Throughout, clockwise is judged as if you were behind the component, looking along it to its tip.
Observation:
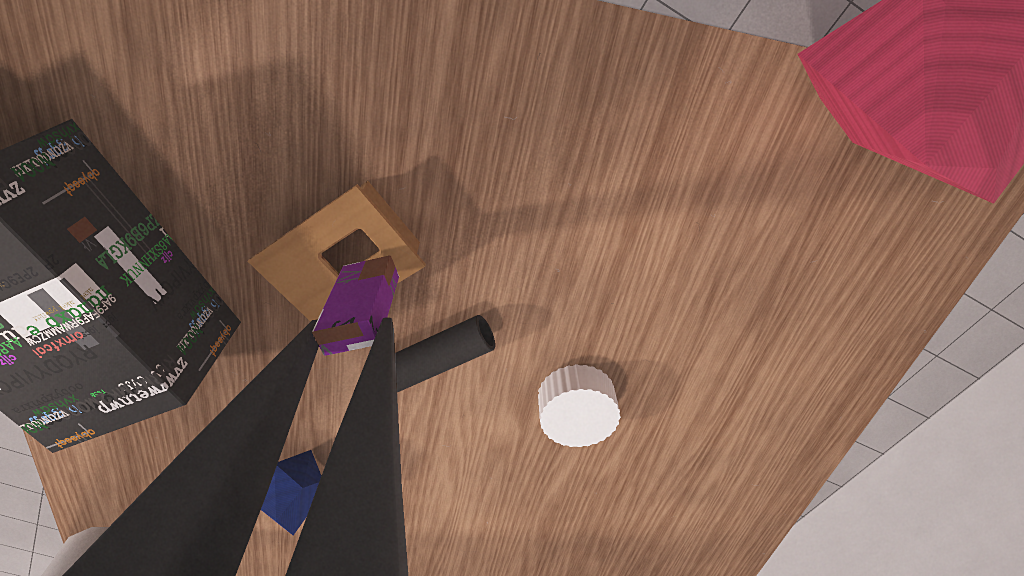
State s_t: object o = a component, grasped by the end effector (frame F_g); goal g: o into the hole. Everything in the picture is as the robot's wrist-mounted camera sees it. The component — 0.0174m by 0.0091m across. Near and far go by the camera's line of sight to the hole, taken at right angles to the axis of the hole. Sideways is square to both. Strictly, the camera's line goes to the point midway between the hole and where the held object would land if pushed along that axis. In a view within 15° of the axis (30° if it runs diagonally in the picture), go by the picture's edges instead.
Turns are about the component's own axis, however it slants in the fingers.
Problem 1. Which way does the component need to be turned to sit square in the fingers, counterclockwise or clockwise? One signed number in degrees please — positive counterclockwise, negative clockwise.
-12
